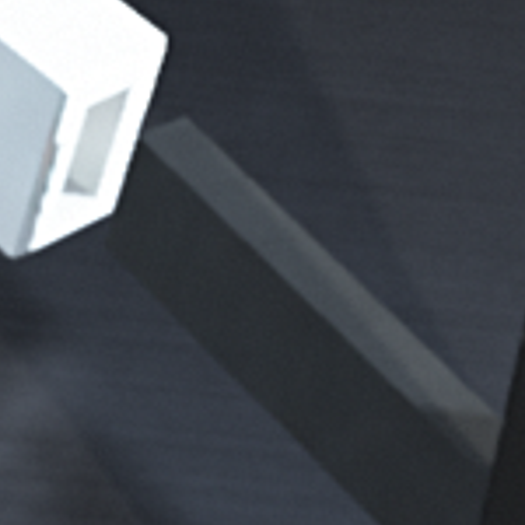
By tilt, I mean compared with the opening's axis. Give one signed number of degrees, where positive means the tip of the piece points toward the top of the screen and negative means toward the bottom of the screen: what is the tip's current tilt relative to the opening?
4.7
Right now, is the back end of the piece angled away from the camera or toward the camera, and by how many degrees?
Toward the camera, 5.4 degrees
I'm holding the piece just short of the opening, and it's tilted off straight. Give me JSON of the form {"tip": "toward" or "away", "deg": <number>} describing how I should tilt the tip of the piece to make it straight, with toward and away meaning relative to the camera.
{"tip": "toward", "deg": 5.4}
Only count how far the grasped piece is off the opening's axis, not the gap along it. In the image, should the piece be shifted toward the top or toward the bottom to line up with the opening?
Toward the bottom
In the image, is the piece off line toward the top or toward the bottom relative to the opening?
Toward the top
